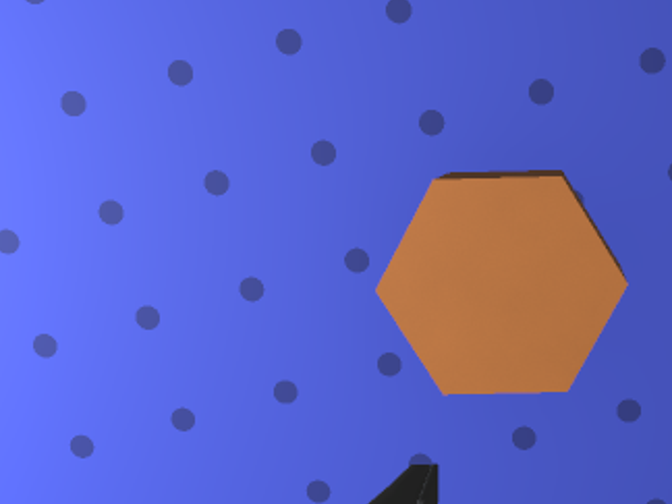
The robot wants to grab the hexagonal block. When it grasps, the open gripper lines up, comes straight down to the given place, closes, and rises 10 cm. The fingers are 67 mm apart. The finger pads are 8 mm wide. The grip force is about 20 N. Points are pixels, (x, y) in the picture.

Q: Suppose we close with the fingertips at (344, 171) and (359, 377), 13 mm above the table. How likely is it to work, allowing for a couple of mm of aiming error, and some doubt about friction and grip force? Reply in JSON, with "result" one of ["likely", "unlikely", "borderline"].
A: {"result": "unlikely"}
